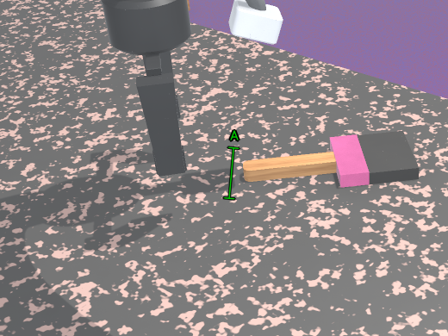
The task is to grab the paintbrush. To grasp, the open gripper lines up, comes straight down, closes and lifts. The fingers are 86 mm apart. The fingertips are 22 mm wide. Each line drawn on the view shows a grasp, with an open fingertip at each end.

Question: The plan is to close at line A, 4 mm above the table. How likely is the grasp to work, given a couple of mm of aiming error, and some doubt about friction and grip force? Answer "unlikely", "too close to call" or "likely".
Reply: unlikely
